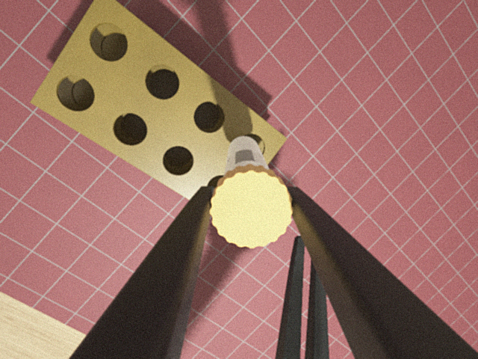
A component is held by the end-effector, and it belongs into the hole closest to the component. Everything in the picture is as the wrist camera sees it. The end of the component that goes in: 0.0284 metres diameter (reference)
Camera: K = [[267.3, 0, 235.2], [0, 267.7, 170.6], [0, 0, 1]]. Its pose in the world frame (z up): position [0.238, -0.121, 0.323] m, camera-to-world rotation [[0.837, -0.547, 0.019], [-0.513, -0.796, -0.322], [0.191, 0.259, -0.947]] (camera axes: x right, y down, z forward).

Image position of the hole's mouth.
[250, 148]

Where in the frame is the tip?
[243, 151]

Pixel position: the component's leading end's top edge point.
[243, 137]

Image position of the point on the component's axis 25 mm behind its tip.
[244, 157]

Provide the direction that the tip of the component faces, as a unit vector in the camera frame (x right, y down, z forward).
[0.00, -0.26, 0.97]

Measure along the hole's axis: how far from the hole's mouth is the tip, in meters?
Hard to tell at this size: about 0.013 to 0.041 m. A closer look would help.

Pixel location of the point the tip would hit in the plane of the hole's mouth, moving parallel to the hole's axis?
[238, 146]

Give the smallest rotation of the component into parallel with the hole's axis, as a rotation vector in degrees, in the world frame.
[6, 9, 0]

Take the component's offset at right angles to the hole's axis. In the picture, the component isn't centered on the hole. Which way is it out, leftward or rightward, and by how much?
Leftward, 13 mm

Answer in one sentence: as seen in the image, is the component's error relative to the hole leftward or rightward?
Its error is leftward.

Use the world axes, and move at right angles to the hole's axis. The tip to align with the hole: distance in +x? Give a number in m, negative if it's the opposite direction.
+0.010

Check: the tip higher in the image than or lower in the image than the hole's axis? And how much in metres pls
0.002 m higher

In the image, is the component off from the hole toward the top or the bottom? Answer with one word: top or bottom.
top

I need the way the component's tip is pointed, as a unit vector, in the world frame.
[0.16, -0.11, -0.98]

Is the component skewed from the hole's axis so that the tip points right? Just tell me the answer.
Yes

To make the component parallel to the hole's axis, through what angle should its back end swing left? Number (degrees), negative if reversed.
-11
